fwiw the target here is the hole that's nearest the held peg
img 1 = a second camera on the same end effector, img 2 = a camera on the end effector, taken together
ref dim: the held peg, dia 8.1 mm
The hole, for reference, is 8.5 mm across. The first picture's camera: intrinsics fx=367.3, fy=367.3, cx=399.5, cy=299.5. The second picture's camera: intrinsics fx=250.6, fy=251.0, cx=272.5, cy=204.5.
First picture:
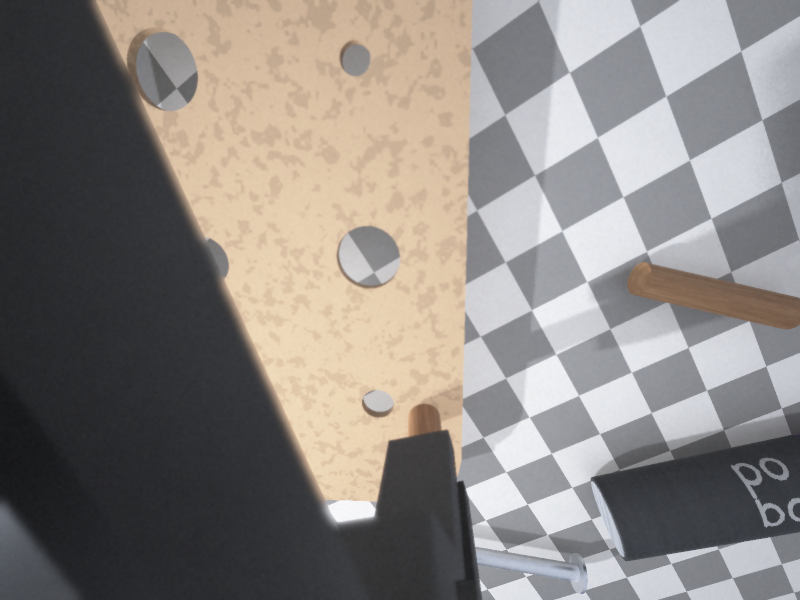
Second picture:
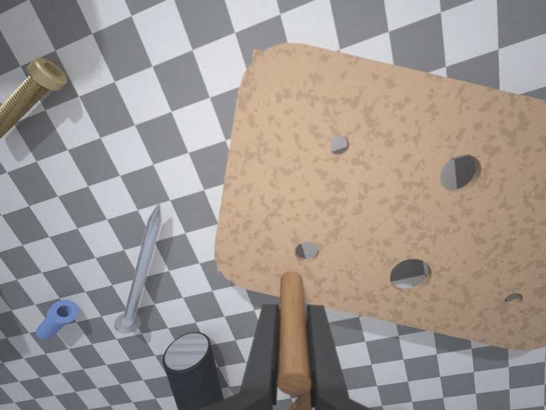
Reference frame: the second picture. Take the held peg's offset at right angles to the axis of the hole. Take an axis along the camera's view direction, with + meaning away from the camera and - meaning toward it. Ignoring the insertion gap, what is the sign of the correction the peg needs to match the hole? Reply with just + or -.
-
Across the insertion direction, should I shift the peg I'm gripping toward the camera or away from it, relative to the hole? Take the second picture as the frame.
I should shift it toward the camera.
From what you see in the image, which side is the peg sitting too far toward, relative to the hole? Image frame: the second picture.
The left
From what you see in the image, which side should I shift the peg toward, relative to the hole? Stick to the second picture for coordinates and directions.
The right
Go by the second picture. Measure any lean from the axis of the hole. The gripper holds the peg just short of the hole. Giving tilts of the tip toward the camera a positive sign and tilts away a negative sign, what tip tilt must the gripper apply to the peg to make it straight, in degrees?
-3°
